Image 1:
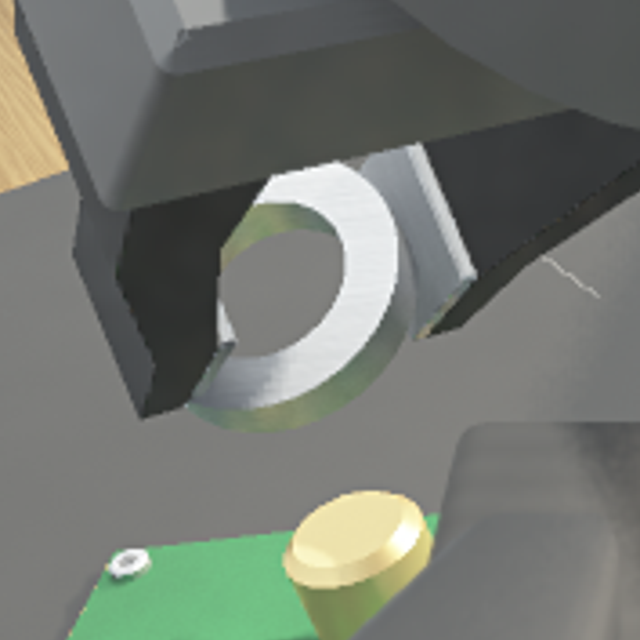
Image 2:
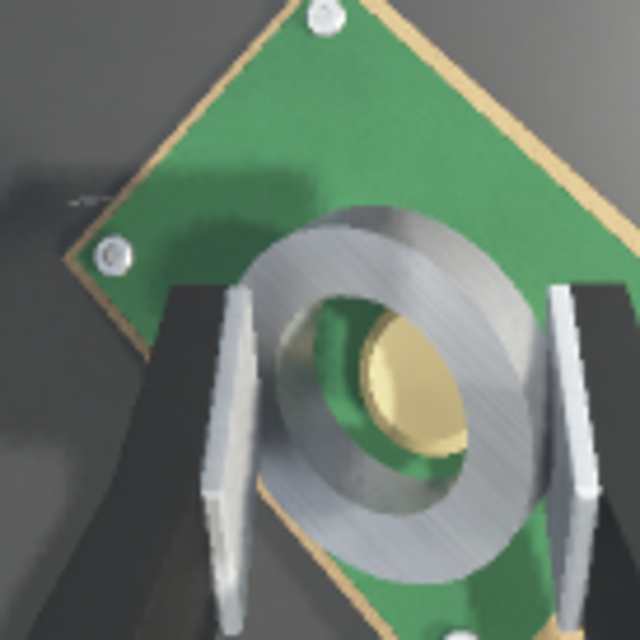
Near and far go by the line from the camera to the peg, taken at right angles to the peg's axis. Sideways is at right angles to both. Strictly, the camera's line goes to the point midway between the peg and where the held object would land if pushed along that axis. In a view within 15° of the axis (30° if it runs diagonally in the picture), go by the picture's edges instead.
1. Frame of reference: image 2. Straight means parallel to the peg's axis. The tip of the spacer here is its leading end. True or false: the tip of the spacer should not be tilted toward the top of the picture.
True
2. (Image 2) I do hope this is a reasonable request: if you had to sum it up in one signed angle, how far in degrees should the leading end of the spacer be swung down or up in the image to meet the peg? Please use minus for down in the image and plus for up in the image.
-22°
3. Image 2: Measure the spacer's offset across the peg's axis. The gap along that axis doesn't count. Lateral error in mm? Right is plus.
5 mm
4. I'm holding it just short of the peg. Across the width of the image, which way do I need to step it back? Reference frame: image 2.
To the left.
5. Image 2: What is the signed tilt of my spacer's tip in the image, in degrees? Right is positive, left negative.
17°
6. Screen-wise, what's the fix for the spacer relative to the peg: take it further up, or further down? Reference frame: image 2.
Take it further down on the screen.
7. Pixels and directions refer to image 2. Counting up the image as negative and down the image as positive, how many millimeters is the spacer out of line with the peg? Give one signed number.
-2 mm
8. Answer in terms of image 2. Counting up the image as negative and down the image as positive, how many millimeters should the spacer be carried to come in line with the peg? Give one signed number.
+2 mm
